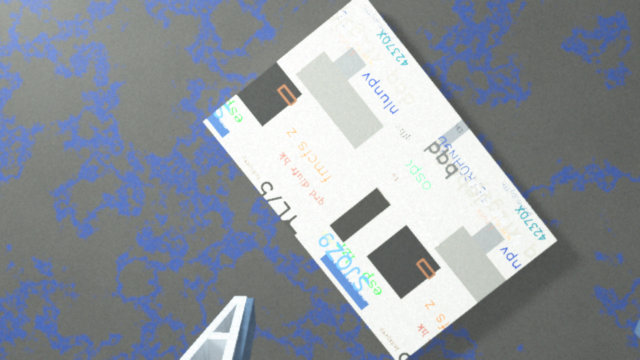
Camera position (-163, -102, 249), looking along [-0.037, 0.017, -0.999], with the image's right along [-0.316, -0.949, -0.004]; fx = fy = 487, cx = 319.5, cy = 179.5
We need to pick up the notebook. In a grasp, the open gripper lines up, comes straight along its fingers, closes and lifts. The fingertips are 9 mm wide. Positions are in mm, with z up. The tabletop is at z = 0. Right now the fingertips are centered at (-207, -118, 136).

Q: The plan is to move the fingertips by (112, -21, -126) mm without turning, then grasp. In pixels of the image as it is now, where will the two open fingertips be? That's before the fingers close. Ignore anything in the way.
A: (258, 0) and (444, 2)

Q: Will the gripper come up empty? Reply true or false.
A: true

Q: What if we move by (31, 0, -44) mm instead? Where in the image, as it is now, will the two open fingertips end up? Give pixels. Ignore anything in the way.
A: (243, 180) and (521, 184)
